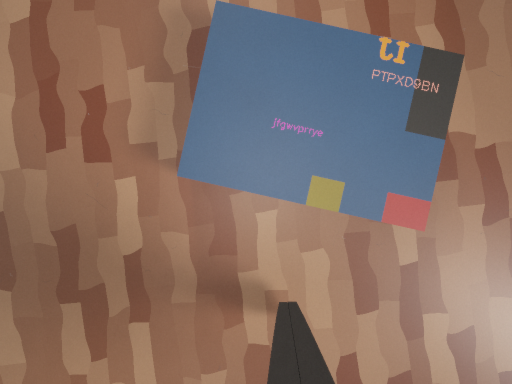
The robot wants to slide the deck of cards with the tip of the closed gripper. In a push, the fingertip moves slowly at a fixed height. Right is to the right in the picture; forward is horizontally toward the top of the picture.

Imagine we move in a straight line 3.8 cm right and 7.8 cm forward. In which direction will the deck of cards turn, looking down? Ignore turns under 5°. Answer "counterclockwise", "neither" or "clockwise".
counterclockwise

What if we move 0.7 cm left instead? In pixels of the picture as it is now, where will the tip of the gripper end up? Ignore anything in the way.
(272, 311)

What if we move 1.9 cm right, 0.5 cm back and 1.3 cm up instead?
(340, 338)

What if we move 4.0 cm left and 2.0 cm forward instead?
(195, 266)
